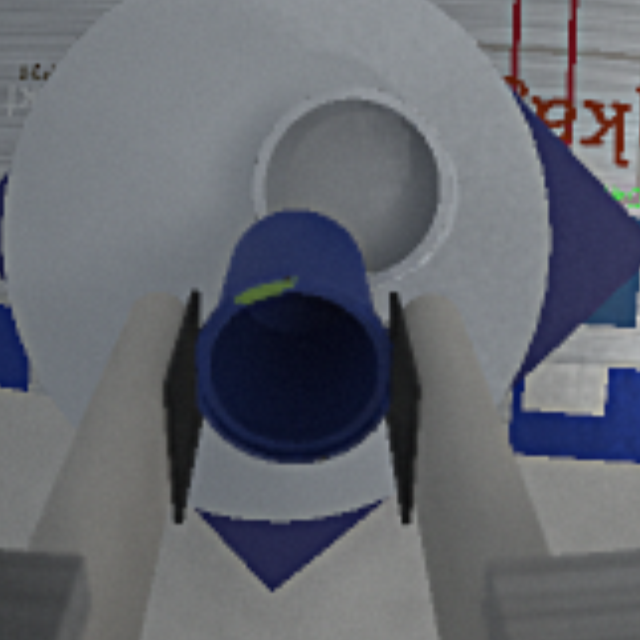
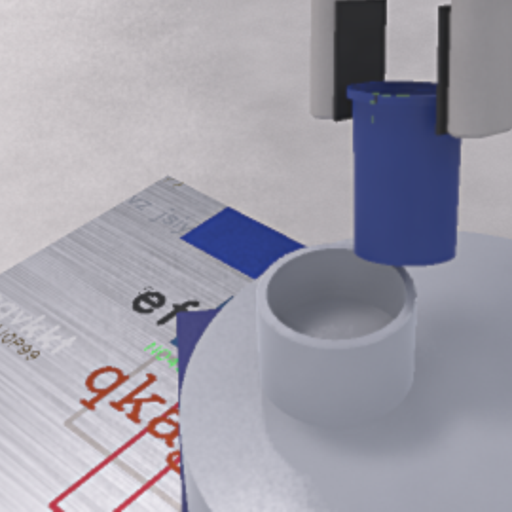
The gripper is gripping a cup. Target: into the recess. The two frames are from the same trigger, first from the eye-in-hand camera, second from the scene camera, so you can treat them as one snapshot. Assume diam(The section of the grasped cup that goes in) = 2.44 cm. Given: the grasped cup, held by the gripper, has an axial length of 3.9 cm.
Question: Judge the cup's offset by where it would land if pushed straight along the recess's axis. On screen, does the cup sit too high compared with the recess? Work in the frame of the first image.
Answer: No
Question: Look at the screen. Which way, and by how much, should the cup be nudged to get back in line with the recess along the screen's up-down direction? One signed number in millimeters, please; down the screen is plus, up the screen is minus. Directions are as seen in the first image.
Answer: -15.7 mm
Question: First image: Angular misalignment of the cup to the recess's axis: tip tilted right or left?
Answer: Left
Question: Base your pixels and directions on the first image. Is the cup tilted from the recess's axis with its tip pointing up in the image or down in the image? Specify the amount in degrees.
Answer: Up, 18°
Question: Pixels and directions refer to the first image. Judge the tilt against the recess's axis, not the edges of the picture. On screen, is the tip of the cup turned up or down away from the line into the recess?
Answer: up
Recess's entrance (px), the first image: (350, 187)
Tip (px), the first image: (296, 274)
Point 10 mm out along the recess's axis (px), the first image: (341, 185)
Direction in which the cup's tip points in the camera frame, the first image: [-0.02, -0.31, 0.95]
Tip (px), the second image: (404, 251)
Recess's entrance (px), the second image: (336, 291)
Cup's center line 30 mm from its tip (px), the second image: (407, 127)
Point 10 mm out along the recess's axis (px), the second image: (336, 257)
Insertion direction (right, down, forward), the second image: [0.00, 0.89, 0.46]
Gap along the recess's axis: 5.5 mm
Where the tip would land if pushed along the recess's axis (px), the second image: (404, 270)
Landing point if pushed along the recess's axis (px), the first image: (303, 273)
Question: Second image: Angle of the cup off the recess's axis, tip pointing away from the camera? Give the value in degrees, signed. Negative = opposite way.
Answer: -22
